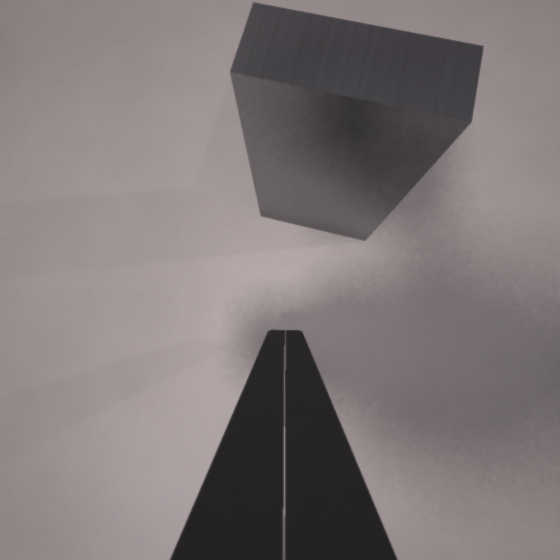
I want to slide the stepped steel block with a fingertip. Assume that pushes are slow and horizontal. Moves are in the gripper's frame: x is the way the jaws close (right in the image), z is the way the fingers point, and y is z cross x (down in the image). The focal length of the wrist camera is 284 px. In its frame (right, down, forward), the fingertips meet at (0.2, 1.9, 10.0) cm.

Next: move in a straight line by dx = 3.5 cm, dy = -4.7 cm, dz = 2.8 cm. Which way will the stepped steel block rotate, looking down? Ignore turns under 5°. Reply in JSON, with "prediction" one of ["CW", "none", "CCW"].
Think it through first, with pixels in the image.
The push goes from (285, 334) to (377, 189).
In the image, it goes mostly up.
The center of mass is at (333, 145). Projected to the push's height, it's at (329, 162).
The push's line passes right of the center of mass.
Pushing up, right of the center of mass, turns it counterclockwise.
Answer: {"prediction": "CCW"}

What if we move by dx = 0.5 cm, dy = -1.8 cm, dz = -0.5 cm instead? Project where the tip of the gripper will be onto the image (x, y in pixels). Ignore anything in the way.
(302, 292)
